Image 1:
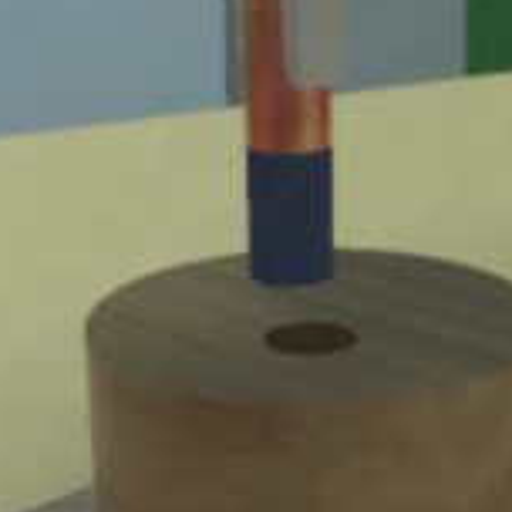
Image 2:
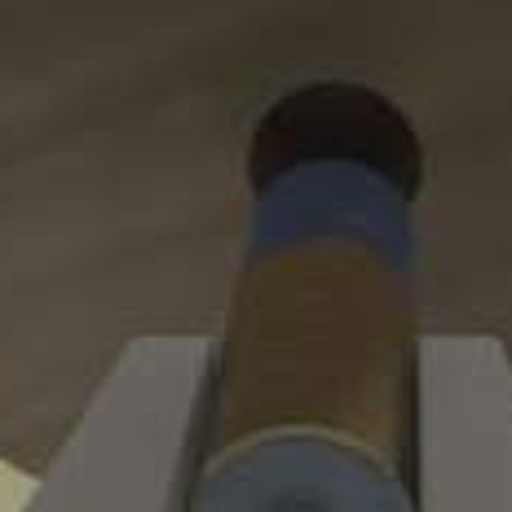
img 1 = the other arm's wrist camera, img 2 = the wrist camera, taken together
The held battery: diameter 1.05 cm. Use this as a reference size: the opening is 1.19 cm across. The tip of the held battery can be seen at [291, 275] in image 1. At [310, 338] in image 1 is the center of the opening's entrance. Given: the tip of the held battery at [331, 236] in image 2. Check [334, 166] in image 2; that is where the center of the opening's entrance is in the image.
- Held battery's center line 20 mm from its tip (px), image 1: [287, 118]
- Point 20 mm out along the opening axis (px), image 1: [307, 184]
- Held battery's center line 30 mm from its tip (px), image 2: [313, 418]
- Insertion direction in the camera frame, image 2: [0.02, -0.18, 0.98]
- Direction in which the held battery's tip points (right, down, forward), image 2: [0.02, -0.18, 0.98]
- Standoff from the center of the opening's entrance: 9 mm
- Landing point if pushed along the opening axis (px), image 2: [335, 198]
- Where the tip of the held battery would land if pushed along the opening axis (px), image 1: [293, 340]
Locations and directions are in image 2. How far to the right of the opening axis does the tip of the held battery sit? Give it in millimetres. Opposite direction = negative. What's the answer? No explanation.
0
